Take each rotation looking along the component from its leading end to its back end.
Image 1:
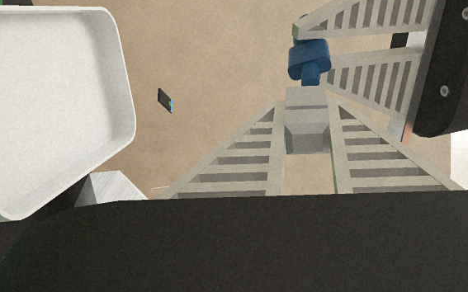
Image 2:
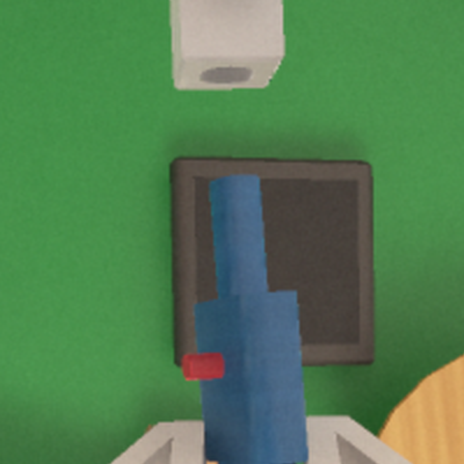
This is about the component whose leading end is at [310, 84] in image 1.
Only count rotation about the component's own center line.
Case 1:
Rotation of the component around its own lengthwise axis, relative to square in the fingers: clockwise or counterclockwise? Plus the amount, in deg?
23.3° counterclockwise
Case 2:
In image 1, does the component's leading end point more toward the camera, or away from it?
Toward
